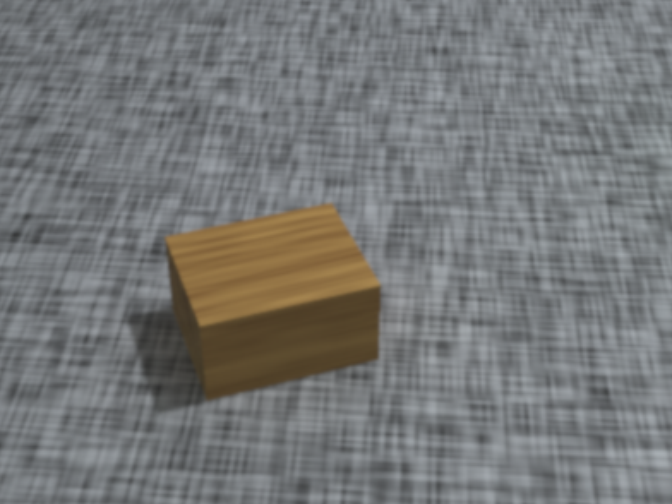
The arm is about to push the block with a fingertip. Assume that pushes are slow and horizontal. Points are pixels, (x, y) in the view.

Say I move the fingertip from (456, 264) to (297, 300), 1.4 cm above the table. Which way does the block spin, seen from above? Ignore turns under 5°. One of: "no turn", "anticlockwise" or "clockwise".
no turn
